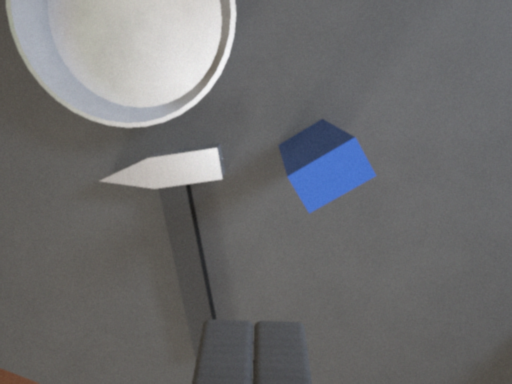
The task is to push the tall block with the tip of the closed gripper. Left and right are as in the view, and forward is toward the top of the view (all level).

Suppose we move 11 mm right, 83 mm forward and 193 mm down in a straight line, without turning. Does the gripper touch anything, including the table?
No.
